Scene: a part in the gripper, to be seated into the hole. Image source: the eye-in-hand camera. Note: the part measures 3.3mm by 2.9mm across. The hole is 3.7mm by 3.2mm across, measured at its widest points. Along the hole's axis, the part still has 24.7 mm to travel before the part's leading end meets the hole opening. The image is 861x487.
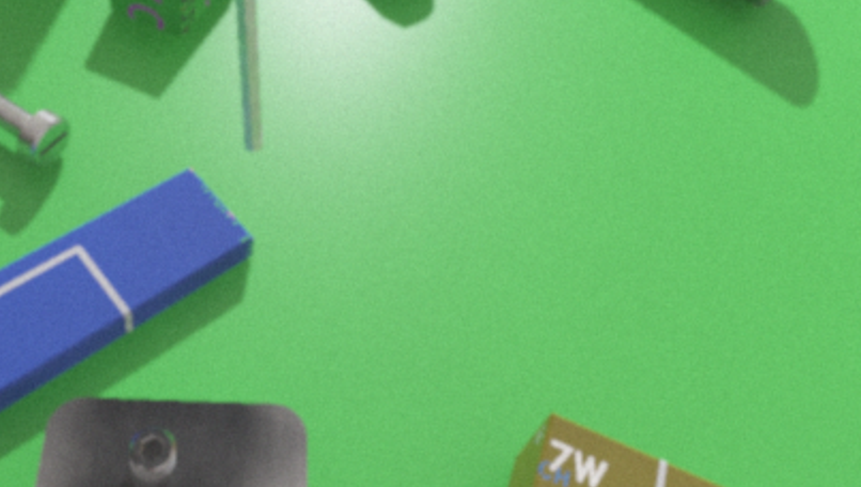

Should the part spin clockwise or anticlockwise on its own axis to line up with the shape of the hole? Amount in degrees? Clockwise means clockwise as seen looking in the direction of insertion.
2 deg anticlockwise

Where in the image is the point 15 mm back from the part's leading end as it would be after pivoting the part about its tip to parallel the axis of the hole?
[260, 83]

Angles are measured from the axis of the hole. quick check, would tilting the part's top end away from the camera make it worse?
yes

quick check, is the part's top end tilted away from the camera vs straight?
yes

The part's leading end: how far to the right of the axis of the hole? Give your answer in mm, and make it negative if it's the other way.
13.6

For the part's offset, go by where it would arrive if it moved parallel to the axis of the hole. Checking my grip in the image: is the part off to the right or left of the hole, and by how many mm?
Right, 13.6 mm

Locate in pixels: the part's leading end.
[253, 147]

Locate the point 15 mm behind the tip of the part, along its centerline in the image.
[249, 71]

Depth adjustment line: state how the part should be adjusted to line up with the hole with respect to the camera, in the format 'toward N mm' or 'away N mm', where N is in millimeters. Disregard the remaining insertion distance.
toward 39.8 mm

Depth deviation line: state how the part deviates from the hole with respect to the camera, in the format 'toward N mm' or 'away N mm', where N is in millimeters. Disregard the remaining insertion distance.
away 39.8 mm

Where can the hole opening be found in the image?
[152, 448]

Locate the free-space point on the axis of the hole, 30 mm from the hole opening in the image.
[147, 358]

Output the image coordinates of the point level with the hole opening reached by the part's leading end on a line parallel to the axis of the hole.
[245, 233]

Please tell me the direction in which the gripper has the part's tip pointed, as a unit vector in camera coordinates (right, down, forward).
[-0.01, 0.77, 0.64]

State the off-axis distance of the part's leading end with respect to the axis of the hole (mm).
42.1
